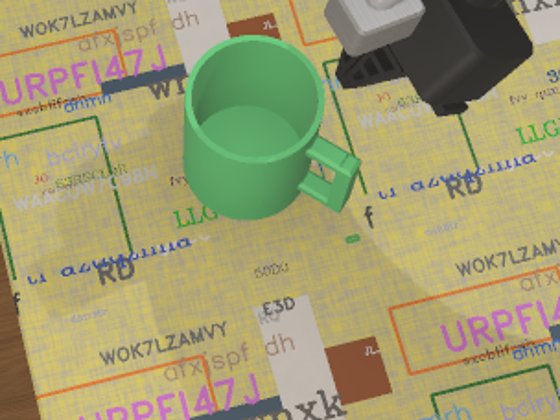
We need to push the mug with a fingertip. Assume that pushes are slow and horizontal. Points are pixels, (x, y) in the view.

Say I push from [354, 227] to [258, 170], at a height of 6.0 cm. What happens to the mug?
It slides, and turns clockwise by about 5° (seen from above).
